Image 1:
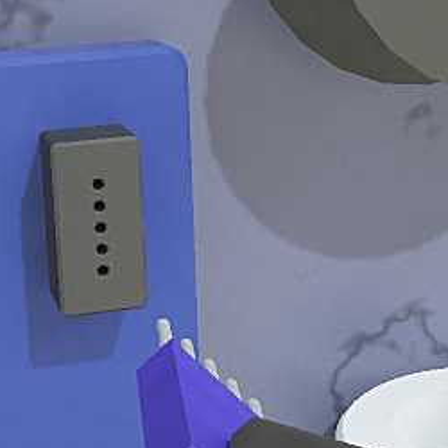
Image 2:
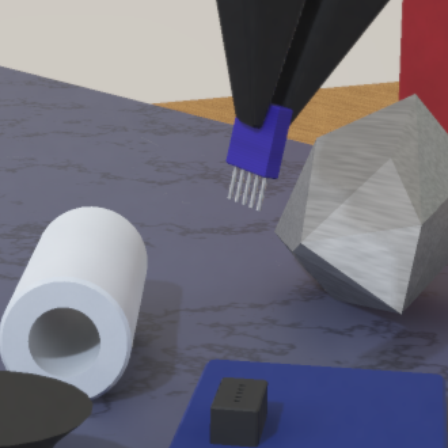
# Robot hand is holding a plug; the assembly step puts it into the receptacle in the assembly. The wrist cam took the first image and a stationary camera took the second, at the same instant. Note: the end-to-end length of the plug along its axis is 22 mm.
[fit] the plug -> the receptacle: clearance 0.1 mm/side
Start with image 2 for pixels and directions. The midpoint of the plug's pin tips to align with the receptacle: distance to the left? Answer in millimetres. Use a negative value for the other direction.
0.1

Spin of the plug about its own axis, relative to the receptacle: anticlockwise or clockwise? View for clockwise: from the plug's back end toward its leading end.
anticlockwise

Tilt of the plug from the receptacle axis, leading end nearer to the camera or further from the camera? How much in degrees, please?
nearer, 3.8°

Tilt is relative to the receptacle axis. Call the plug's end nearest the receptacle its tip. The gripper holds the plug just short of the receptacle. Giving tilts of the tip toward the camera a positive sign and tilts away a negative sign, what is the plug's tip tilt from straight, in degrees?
+3.8°

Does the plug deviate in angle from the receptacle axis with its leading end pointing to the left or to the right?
left
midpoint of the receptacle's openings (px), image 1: (100, 228)
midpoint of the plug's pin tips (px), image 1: (208, 364)
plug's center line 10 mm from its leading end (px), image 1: (224, 430)
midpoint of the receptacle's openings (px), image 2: (239, 392)
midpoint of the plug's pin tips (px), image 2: (243, 204)
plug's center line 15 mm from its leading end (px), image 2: (259, 135)
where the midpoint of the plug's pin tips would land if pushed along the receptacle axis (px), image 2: (240, 392)
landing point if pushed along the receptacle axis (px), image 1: (100, 228)
